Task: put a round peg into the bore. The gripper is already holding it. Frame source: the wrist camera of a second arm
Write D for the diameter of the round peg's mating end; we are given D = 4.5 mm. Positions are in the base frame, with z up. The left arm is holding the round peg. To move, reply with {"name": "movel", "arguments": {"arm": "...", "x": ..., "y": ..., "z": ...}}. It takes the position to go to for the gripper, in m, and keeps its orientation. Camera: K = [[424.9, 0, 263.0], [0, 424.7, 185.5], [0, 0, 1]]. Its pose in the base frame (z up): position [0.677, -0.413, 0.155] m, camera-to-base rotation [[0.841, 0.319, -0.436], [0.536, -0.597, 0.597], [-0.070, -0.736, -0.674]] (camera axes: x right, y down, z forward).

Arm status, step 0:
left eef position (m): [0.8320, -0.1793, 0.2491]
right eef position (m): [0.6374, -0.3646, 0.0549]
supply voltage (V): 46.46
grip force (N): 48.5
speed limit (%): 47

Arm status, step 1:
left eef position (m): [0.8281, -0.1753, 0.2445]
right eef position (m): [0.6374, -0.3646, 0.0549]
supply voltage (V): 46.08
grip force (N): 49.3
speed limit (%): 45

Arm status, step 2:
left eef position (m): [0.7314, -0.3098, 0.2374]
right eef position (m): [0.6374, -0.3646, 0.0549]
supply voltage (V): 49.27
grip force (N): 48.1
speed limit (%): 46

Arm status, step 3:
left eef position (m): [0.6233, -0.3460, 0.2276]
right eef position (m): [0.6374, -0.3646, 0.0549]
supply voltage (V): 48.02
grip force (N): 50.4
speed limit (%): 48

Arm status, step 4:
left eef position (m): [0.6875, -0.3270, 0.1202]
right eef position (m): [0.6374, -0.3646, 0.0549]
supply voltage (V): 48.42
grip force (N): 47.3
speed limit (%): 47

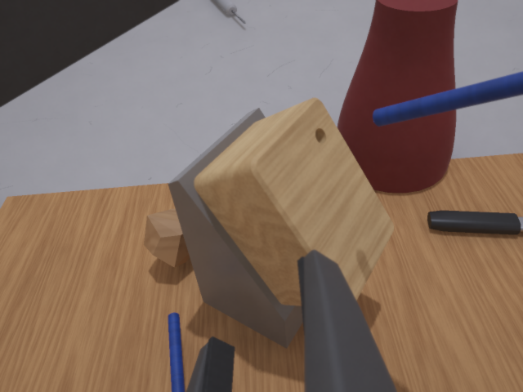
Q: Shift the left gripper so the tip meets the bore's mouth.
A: {"name": "movel", "arguments": {"arm": "left", "x": 0.6690, "y": -0.3218, "z": 0.1051}}
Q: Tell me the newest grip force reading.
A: 47.3 N
